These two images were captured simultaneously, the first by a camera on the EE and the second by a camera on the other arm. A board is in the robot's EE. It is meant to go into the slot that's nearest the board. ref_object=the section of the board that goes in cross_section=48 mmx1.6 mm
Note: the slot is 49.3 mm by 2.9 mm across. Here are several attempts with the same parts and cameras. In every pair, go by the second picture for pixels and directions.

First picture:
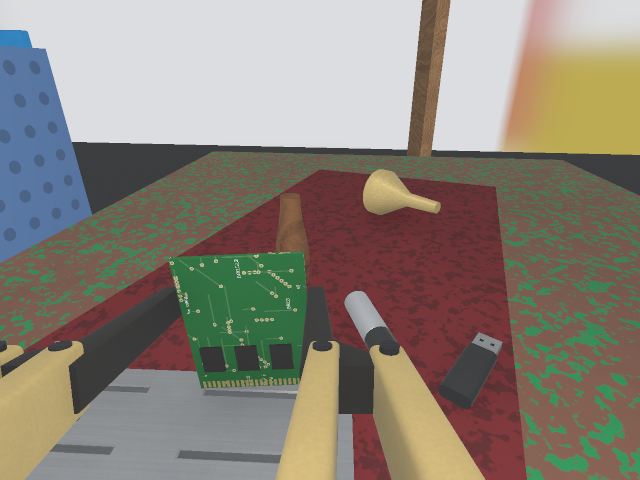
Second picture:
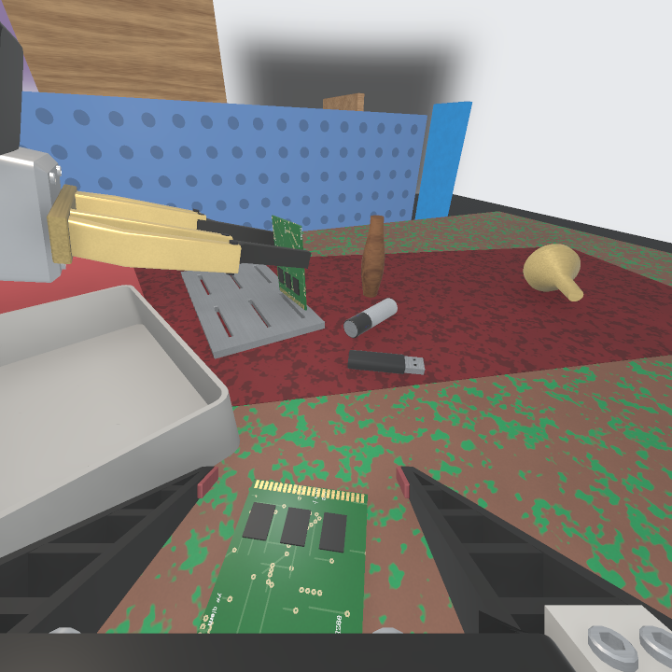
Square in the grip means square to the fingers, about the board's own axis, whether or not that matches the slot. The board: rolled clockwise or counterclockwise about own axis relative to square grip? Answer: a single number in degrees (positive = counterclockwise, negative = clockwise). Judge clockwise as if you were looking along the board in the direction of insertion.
0
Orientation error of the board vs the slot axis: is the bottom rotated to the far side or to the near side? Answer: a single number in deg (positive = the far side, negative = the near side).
-3

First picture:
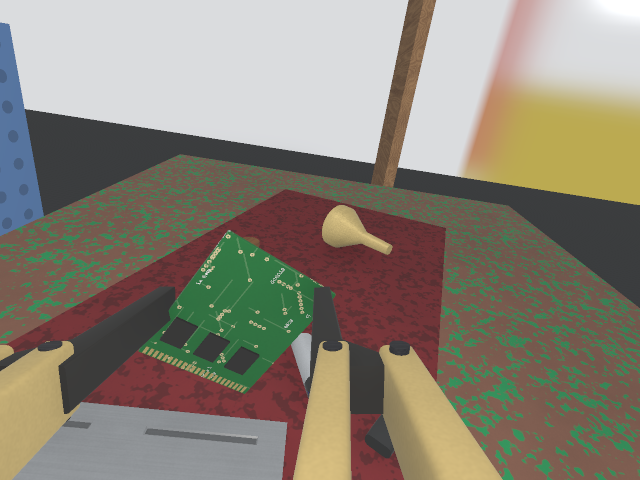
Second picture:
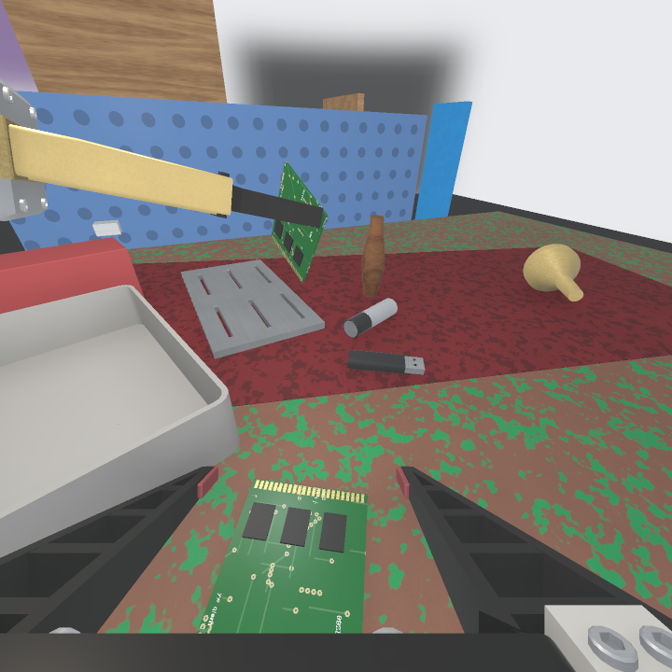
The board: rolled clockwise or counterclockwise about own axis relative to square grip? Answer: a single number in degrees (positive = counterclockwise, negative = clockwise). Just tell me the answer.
11
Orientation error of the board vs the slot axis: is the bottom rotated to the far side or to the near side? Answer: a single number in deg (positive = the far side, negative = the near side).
28

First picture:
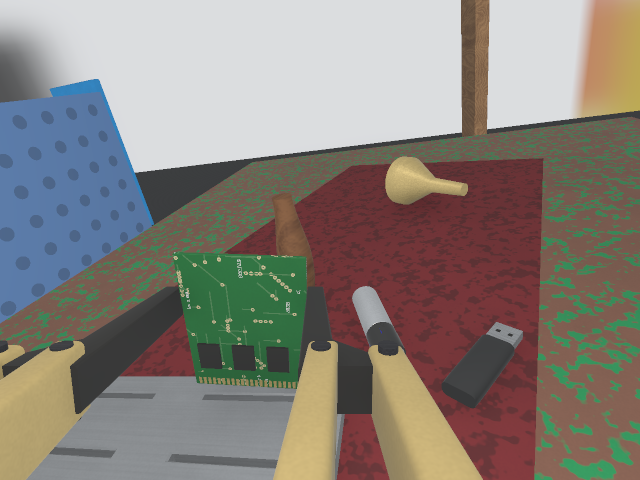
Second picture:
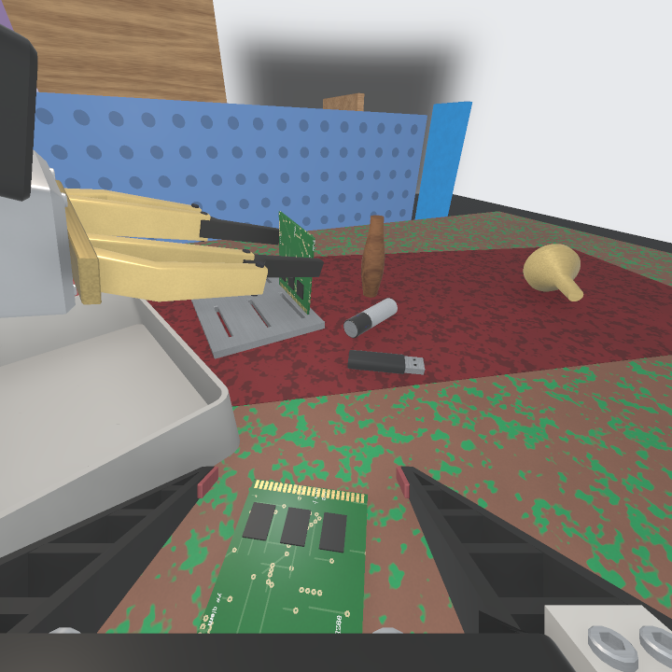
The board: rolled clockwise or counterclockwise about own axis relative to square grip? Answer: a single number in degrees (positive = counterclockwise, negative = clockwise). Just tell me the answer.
-4
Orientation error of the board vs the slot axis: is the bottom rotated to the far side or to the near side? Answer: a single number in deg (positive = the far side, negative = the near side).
8

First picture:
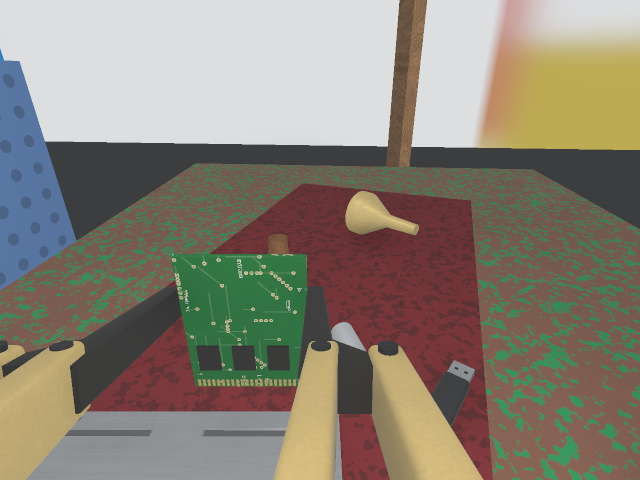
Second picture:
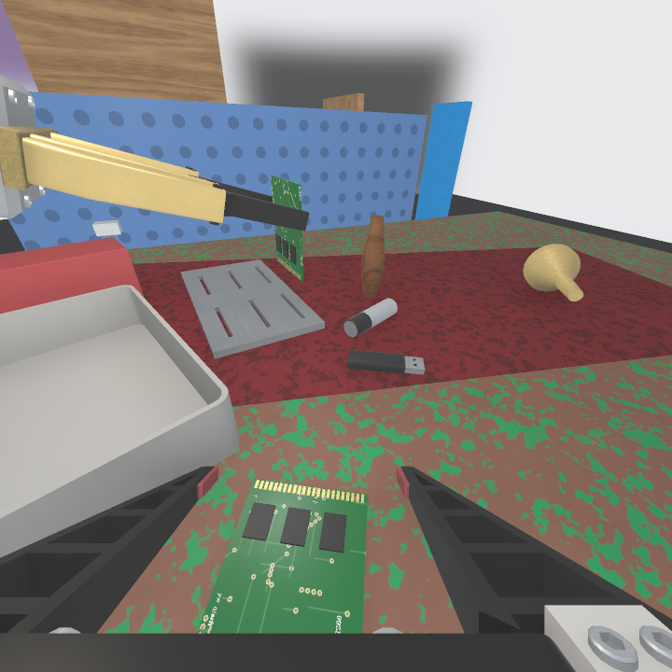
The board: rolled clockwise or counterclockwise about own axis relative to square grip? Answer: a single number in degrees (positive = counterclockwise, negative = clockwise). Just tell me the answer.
0
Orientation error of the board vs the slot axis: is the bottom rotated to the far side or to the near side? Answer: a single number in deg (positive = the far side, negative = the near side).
0

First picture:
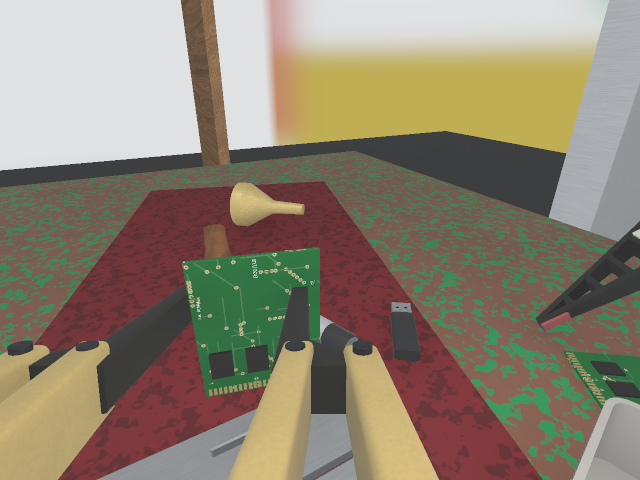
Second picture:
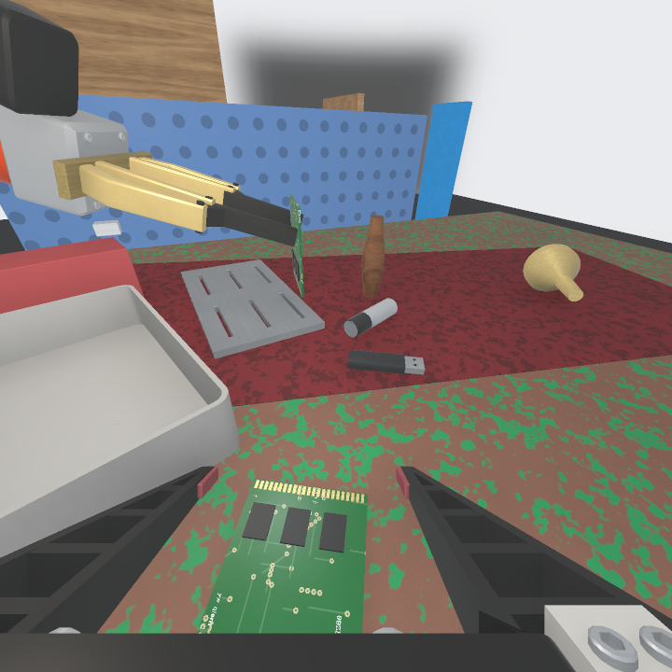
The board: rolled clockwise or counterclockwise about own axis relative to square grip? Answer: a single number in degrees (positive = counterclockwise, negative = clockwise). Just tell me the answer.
13
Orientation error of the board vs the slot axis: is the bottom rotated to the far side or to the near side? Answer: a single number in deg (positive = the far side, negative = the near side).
0
